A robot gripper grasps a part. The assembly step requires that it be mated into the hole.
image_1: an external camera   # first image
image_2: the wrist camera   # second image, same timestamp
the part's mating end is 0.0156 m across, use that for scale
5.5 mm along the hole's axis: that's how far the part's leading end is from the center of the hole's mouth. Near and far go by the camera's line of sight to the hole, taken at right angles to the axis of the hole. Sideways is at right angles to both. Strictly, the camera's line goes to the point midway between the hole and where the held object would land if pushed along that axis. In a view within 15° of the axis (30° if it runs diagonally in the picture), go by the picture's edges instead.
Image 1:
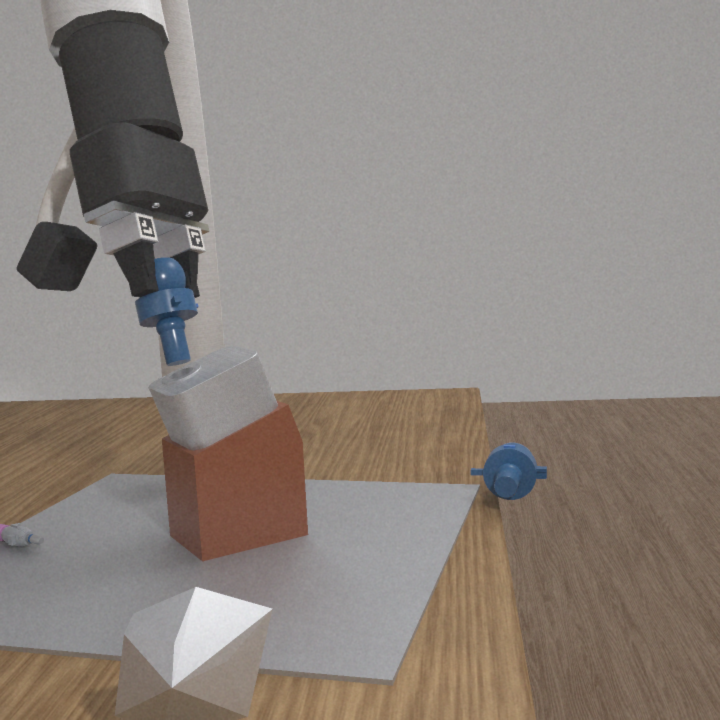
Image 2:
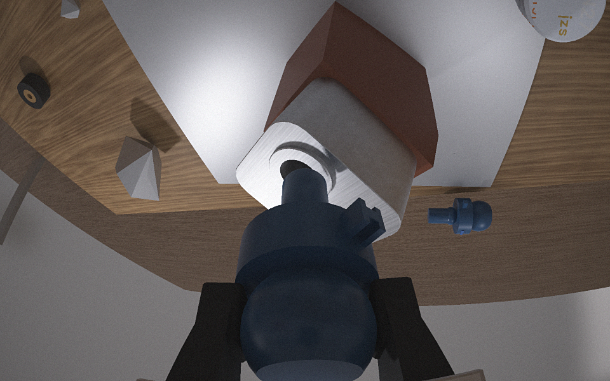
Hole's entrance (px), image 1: (181, 373)
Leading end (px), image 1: (178, 362)
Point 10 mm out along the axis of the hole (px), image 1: (175, 358)
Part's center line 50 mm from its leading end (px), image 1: (161, 287)
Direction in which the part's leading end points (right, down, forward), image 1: [0.24, 0.96, -0.13]
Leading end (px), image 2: (304, 185)
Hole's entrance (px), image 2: (298, 176)
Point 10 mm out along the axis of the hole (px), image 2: (286, 194)
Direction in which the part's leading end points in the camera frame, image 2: [-0.02, -0.64, 0.77]
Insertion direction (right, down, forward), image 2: [0.41, -0.67, 0.62]
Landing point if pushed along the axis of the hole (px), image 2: (310, 175)
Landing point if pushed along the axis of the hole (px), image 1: (182, 370)
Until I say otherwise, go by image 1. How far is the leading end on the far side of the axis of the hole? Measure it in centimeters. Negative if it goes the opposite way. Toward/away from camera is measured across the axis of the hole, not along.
0.52
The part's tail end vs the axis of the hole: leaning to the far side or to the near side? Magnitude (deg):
Far side, 24°
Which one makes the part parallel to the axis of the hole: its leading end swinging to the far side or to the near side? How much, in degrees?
Far side, 24°
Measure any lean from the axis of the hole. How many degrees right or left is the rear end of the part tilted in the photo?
10° right.
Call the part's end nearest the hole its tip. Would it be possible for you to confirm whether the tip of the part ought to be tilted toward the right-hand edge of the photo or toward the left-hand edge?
It ought to be tilted toward the right-hand edge.
